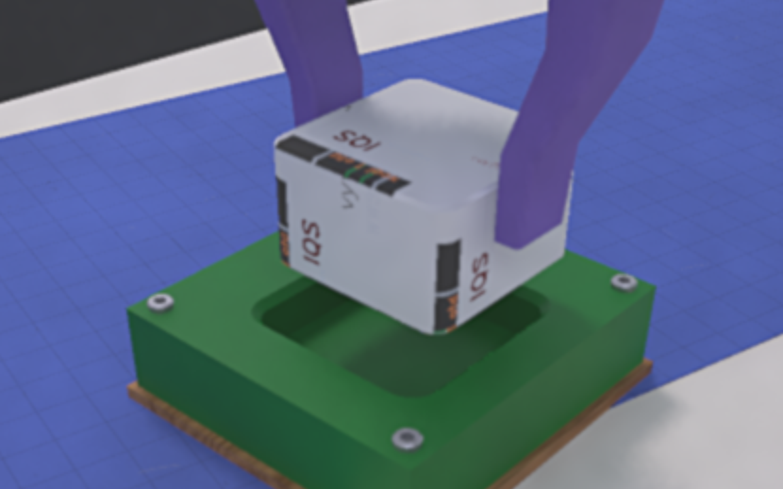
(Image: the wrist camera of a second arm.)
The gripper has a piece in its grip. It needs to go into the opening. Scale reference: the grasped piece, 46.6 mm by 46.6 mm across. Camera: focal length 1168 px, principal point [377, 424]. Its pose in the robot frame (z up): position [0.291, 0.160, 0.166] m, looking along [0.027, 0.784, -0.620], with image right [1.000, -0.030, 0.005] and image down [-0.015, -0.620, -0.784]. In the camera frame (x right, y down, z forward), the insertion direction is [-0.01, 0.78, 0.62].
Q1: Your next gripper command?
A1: Move the piece 4 mm to the left and 2 mm toward the viewer. Then push it straight in.
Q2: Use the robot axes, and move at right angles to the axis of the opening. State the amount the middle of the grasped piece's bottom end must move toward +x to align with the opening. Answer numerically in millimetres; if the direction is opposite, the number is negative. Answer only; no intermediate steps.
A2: -4
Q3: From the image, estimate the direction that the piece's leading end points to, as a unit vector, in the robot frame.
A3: [0.00, 0.00, -1.00]
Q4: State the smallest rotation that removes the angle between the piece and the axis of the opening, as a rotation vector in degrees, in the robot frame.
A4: [0, 0, 0]
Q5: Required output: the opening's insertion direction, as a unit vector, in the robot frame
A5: [0.00, 0.00, -1.00]
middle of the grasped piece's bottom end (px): [422, 257]
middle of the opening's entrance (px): [401, 307]
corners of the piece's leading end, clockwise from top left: [276, 260], [410, 189], [566, 253], [437, 338]
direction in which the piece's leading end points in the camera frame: [-0.01, 0.78, 0.62]
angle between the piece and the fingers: 1°
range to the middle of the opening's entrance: 26.2 cm
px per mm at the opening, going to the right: 4.5
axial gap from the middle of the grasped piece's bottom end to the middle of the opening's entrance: 12 mm
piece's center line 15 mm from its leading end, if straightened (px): [424, 194]
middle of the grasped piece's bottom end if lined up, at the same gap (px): [402, 261]
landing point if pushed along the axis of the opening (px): [420, 303]
